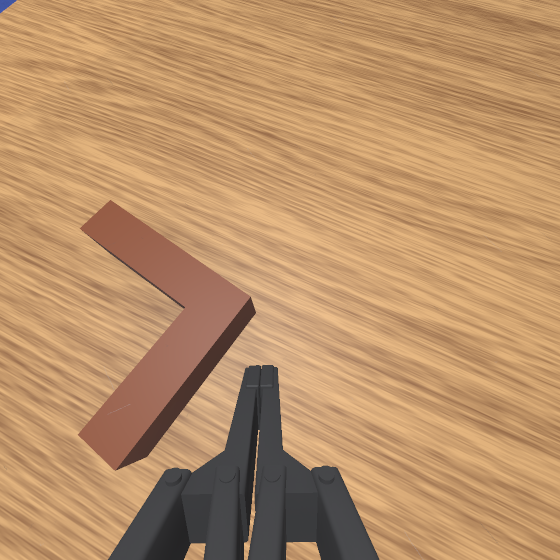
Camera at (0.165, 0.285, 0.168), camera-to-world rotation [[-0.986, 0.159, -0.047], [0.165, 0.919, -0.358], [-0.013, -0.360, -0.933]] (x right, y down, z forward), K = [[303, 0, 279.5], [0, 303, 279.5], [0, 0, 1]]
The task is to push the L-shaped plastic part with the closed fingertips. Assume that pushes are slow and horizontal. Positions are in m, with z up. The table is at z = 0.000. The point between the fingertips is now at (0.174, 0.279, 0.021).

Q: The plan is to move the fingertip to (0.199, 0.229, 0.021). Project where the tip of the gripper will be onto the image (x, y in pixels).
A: (201, 293)

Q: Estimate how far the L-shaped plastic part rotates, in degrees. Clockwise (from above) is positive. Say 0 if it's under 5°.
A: -23

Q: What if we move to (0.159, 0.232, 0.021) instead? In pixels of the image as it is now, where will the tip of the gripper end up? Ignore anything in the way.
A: (278, 287)

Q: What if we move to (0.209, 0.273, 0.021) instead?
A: (186, 386)

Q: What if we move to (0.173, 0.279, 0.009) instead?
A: (266, 386)

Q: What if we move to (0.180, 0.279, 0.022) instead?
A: (250, 388)
